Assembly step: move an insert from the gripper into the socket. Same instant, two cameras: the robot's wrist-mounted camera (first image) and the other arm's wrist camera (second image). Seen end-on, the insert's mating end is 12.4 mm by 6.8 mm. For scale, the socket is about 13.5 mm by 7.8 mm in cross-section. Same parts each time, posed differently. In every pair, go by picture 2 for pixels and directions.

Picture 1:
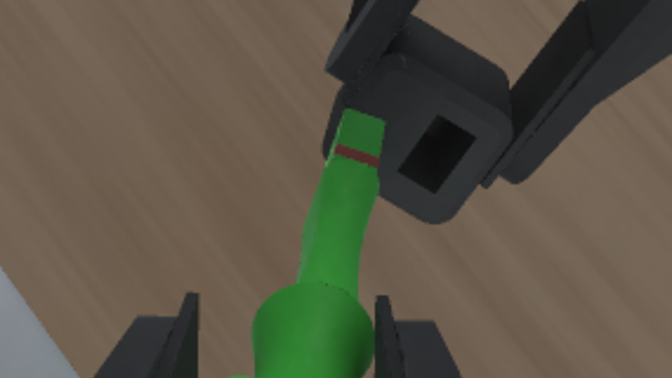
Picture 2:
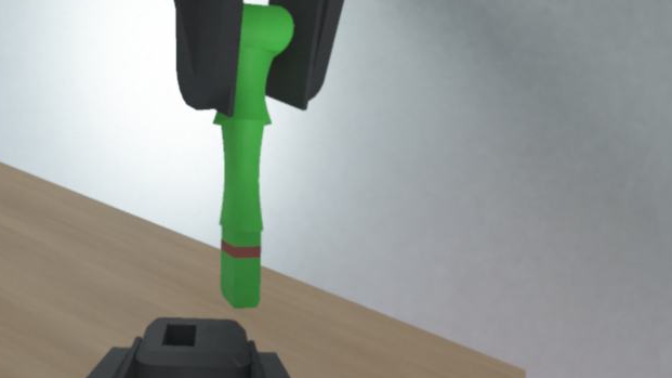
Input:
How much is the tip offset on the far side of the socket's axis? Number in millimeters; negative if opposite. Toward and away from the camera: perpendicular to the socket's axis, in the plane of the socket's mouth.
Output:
1

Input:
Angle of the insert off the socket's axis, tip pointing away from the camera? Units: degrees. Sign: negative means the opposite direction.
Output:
-2

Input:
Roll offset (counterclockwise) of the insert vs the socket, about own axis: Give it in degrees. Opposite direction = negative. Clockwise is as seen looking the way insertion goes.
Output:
13
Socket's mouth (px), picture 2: (180, 334)
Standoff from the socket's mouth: 8 mm

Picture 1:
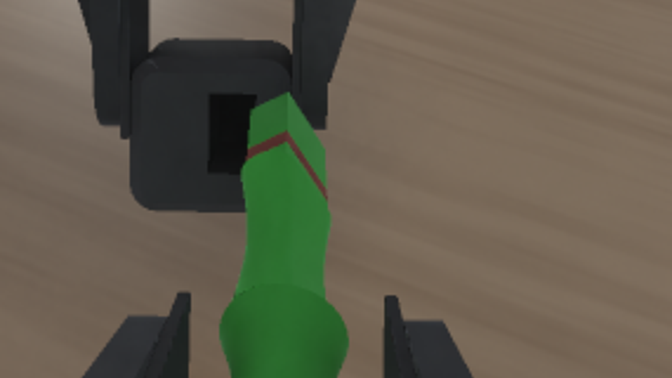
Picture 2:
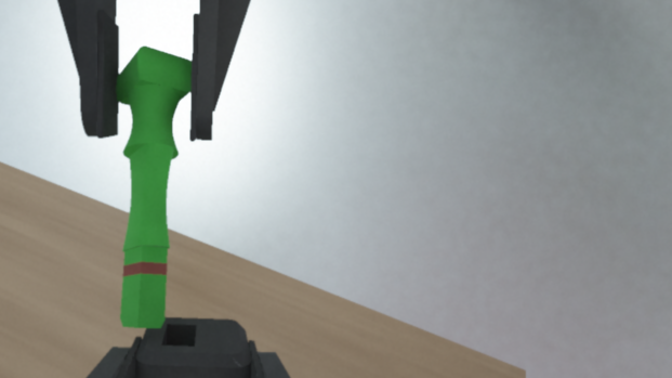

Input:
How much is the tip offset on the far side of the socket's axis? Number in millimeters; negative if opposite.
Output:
-2

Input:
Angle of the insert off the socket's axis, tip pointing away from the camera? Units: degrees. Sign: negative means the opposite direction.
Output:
-19

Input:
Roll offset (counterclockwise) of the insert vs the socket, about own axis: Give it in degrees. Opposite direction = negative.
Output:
30
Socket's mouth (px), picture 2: (180, 334)
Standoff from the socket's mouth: 2 mm
